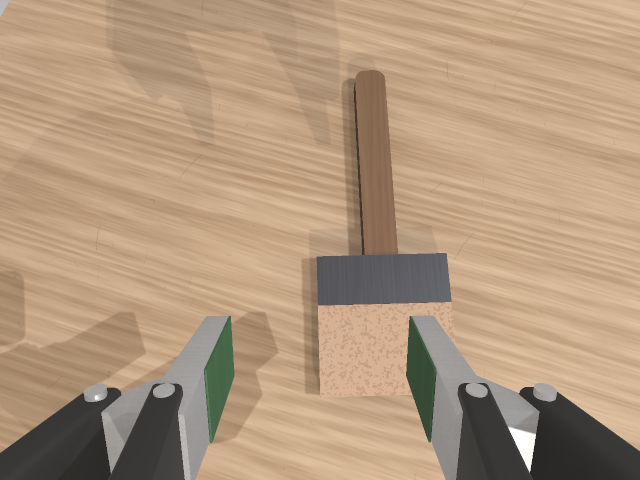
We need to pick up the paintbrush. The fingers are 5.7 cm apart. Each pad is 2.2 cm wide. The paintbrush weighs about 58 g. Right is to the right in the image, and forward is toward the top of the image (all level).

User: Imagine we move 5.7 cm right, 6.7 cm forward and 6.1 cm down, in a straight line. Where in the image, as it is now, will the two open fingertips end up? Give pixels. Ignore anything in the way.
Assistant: [376, 210] and [489, 210]

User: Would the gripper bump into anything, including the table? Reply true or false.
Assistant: false

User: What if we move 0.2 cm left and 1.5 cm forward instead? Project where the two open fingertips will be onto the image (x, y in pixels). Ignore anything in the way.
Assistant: [230, 301] and [400, 300]

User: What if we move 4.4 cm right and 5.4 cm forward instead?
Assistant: [364, 191] and [524, 191]

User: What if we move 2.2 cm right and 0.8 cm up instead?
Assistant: [300, 346] and [484, 346]

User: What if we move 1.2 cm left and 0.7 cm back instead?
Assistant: [195, 370] and [372, 370]

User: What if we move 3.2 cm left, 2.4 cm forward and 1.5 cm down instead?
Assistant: [158, 281] and [311, 280]

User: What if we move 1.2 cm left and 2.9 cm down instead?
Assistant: [217, 347] and [362, 347]

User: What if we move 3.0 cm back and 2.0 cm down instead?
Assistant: [239, 434] and [400, 434]
